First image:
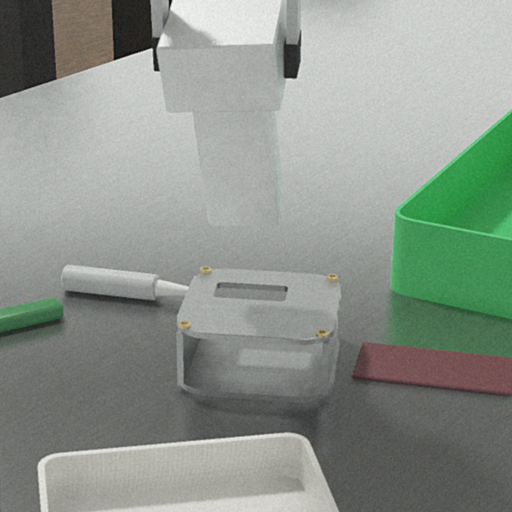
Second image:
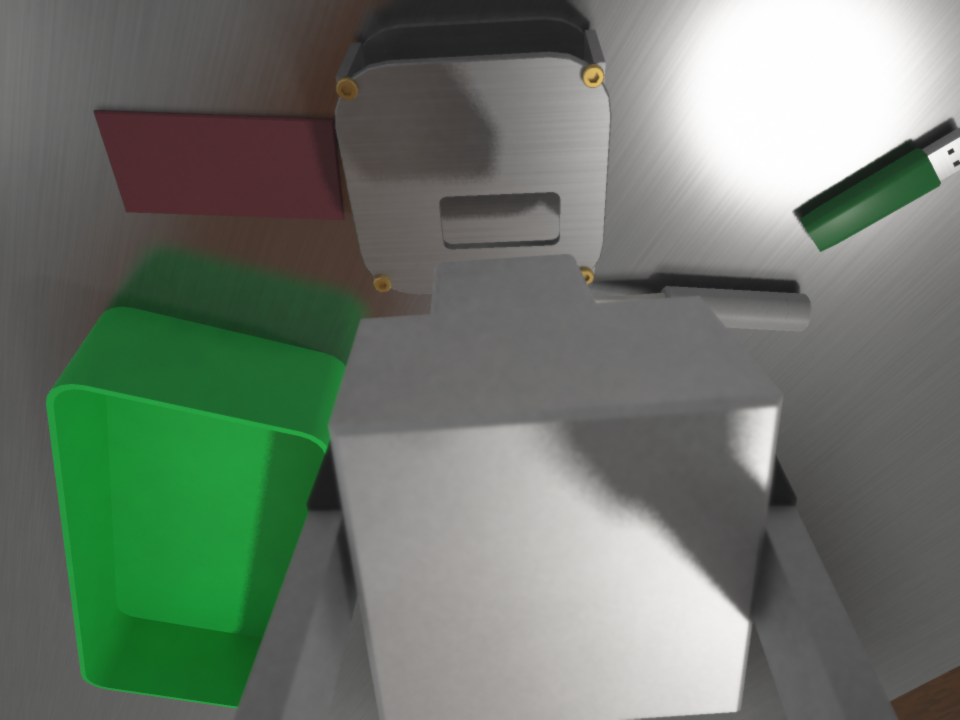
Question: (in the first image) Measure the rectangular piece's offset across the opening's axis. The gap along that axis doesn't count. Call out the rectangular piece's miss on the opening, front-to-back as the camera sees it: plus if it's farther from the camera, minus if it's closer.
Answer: -4.6 mm
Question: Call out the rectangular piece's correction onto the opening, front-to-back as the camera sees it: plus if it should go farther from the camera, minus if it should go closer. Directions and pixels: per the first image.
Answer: +4.6 mm
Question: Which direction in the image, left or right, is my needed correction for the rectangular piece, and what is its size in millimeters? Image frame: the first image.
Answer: Right, 2.3 mm
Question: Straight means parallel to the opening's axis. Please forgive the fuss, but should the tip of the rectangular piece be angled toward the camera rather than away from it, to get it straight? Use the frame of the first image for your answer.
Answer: Yes
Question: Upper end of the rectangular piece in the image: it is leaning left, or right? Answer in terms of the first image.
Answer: left
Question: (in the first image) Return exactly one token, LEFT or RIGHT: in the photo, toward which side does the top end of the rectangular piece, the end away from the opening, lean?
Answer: LEFT
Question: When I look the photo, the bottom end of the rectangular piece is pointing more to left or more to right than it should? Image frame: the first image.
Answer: right
